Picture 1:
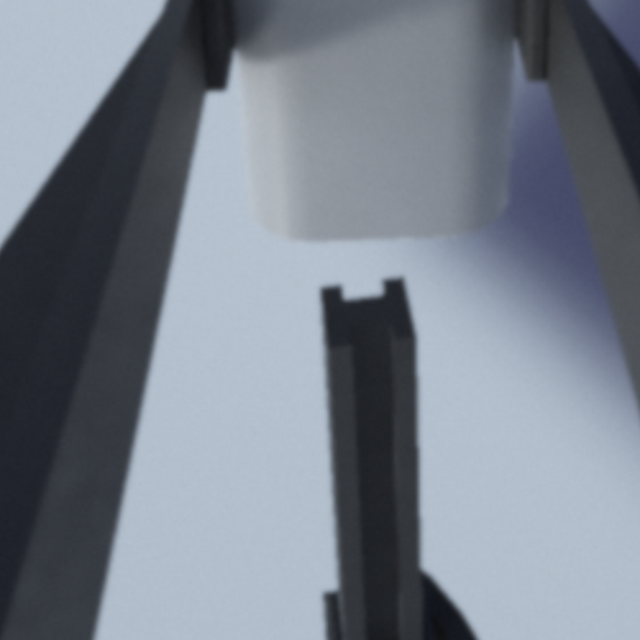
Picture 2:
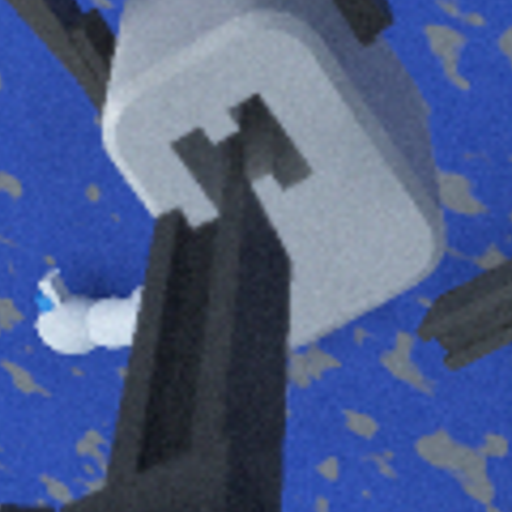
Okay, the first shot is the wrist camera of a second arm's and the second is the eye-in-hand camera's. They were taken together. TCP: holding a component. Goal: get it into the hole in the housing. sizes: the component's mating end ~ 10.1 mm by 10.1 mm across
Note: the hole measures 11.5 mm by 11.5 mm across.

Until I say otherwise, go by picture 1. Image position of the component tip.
(367, 311)

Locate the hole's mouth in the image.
(369, 161)

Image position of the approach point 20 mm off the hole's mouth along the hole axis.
(372, 294)

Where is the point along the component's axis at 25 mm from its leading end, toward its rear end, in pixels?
(373, 464)

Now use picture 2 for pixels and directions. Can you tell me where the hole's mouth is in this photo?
(242, 158)

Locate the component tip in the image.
(224, 238)

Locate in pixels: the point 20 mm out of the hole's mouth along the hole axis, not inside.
(239, 243)

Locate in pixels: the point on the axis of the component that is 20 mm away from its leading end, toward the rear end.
(213, 328)

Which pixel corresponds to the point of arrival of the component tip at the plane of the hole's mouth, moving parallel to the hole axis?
(228, 150)

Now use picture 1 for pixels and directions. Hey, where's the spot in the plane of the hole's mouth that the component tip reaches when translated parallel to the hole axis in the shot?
(363, 171)

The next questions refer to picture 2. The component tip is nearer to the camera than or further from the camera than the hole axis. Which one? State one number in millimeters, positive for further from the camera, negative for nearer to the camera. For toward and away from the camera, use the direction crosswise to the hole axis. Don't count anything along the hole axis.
-1.0

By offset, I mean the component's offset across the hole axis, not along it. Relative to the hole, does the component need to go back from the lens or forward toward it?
Back from the lens, 1.0 mm.

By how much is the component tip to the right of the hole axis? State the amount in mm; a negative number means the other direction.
-1.5

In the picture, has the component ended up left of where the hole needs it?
Yes

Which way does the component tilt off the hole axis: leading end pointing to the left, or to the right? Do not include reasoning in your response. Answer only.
right

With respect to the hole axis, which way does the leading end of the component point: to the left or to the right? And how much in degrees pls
2° right

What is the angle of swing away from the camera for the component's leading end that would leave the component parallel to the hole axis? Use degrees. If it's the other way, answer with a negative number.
-3

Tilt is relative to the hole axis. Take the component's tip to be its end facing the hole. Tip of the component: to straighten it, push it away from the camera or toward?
Toward

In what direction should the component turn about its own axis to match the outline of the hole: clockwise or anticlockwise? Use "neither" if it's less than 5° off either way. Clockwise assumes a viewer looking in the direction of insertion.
anticlockwise
